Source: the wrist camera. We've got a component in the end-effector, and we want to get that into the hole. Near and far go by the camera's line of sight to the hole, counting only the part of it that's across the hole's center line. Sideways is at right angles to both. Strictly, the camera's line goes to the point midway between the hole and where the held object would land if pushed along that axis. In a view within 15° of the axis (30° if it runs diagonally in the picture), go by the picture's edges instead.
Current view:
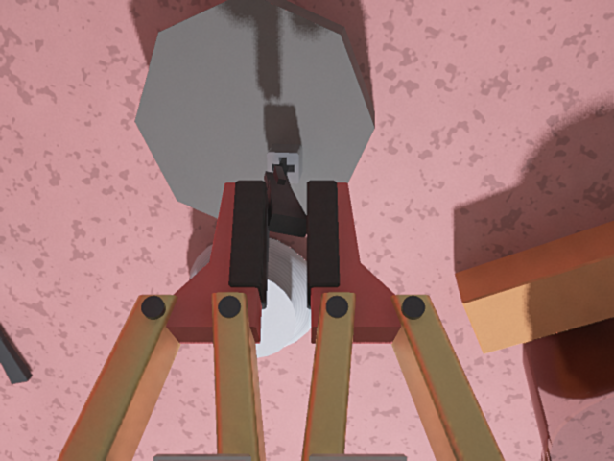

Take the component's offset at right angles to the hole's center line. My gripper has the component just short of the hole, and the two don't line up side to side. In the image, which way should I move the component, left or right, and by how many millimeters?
Right, 0.9 mm
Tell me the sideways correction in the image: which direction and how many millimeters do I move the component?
Right, 0.9 mm
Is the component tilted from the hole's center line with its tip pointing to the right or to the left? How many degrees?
13° left
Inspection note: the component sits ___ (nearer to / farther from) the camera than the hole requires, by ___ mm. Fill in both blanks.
Farther from, 0.8 mm
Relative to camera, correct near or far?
Near
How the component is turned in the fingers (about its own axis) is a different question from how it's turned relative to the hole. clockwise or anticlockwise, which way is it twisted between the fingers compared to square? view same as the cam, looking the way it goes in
clockwise
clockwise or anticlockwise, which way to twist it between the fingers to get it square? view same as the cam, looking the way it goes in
anticlockwise
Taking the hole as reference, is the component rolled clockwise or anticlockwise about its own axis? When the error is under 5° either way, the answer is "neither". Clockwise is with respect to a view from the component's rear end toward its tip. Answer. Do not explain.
Clockwise
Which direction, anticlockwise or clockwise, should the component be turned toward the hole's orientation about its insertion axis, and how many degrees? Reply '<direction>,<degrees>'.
anticlockwise,16
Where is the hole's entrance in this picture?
[283, 168]
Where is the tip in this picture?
[275, 176]
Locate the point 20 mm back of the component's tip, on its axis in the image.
[283, 205]
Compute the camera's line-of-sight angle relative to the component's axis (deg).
21
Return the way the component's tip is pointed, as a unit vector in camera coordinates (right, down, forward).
[-0.15, -0.43, 0.89]
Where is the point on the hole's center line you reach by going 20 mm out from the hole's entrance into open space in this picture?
[270, 194]
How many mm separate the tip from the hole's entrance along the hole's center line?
5.9 mm
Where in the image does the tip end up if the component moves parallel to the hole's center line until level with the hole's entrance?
[278, 169]
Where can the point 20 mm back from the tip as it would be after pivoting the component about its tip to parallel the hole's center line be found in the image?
[261, 205]
